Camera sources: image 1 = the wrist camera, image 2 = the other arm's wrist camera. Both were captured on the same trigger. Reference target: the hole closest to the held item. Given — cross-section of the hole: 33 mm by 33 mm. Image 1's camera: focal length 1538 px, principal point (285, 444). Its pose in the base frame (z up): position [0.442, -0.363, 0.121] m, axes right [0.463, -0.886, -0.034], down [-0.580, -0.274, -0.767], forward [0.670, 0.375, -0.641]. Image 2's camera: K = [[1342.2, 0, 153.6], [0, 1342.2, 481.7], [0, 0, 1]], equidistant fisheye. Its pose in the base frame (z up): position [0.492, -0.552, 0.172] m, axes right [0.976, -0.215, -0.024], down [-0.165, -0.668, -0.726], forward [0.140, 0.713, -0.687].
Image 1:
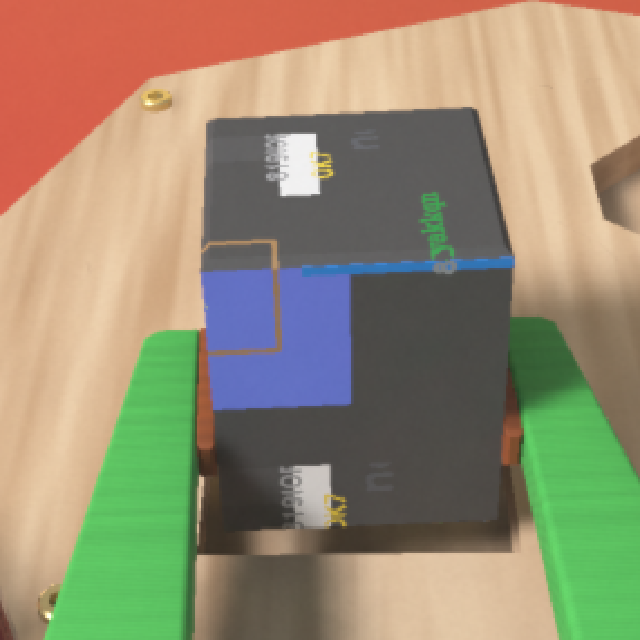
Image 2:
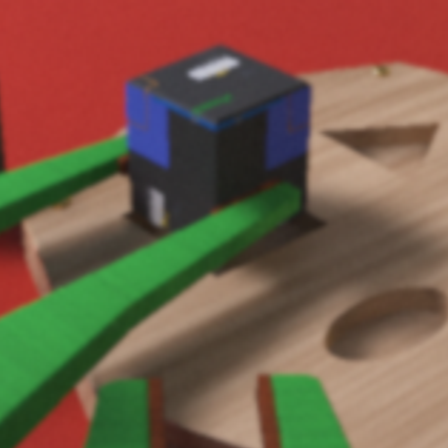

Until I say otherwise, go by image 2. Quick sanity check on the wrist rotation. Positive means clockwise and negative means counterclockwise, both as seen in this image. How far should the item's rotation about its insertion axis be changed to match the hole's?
3°

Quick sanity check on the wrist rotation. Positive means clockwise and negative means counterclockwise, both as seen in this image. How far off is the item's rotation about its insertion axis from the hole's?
-3°

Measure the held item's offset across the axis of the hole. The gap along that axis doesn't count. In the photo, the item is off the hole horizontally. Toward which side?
The left side

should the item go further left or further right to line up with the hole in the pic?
further right

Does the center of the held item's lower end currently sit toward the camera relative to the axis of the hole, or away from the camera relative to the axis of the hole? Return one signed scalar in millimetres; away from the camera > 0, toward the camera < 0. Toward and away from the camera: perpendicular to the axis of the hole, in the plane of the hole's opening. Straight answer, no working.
-1

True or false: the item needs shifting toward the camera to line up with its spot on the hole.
False

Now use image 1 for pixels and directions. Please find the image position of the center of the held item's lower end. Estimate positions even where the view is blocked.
(352, 444)

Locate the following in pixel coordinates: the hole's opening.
(356, 449)

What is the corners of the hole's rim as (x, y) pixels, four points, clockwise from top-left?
(214, 361), (495, 357), (522, 552), (196, 555)

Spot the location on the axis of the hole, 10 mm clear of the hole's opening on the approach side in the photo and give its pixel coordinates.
(356, 377)

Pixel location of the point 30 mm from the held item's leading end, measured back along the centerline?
(349, 203)

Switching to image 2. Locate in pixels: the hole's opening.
(224, 218)

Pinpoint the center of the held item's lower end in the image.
(218, 212)

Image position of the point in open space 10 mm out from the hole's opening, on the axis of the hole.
(224, 180)

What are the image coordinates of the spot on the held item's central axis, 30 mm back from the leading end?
(218, 91)

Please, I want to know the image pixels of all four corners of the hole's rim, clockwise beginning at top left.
(120, 214), (231, 166), (329, 223), (217, 278)

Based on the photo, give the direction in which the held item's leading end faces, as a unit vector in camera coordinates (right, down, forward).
[0.03, 0.73, 0.68]

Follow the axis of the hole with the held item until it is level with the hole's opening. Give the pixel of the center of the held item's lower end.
(218, 220)

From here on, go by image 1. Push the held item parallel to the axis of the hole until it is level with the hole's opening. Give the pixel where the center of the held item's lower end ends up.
(352, 458)

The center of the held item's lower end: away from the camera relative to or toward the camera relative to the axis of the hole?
Toward

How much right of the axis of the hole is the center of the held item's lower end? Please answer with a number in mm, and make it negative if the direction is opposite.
0
